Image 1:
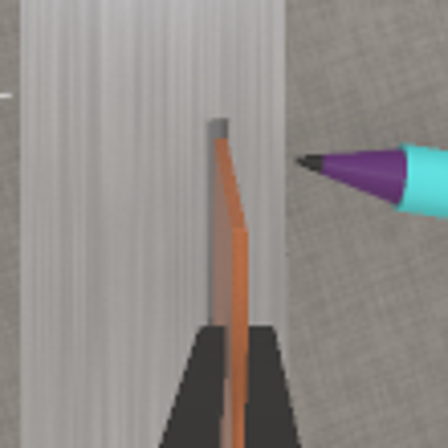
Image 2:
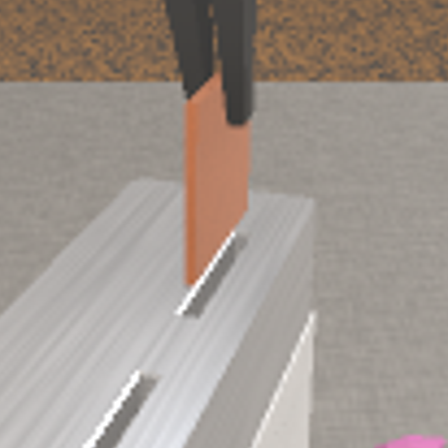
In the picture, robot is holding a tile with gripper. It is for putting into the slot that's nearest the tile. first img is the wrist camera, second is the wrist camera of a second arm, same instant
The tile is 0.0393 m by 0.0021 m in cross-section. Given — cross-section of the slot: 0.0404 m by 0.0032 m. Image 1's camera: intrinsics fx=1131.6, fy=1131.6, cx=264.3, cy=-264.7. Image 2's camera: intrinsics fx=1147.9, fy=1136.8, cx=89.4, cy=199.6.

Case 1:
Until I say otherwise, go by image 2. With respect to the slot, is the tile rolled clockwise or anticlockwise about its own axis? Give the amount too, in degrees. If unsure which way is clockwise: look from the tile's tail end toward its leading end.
0 deg
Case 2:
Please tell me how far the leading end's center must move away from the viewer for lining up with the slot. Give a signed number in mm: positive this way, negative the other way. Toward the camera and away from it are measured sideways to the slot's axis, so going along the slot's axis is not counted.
0.0
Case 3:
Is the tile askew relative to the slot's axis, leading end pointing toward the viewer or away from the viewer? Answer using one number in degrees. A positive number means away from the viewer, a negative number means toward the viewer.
0
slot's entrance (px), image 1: (218, 240)
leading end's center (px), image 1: (220, 256)
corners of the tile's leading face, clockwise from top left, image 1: (214, 137), (226, 137), (226, 374), (214, 375)
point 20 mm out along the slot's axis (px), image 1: (227, 298)
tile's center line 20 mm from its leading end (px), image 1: (230, 317)
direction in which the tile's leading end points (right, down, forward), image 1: [-0.11, 0.00, 0.99]
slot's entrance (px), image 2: (217, 270)
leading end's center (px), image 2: (218, 244)
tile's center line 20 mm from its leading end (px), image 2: (220, 151)
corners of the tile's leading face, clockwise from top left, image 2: (238, 208), (247, 209), (195, 287), (184, 285)
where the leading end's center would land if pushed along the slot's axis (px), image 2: (217, 270)
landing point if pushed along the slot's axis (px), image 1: (218, 240)
